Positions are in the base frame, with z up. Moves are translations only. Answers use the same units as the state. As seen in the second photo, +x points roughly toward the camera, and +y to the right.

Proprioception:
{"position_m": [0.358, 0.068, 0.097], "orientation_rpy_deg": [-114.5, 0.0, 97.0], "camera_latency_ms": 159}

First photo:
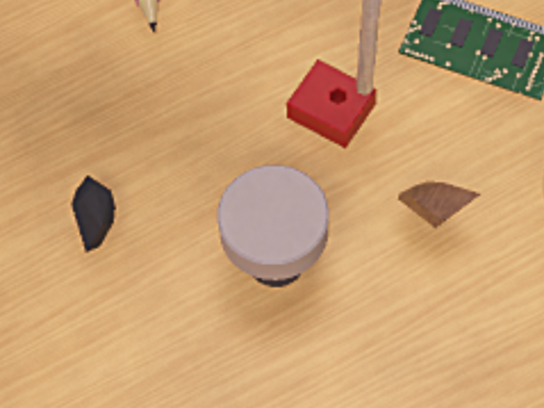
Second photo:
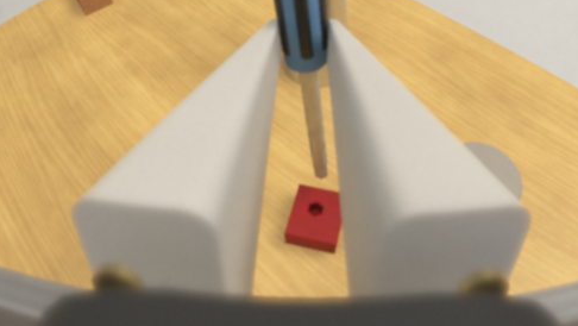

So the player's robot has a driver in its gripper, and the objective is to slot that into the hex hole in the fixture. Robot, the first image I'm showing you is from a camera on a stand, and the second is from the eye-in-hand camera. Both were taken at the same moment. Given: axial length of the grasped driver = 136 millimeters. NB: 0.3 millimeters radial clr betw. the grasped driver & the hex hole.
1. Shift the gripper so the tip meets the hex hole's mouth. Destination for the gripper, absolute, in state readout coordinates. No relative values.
[0.370, 0.067, 0.082]
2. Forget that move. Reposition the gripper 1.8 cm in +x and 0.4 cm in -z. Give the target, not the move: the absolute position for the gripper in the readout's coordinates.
[0.376, 0.068, 0.093]
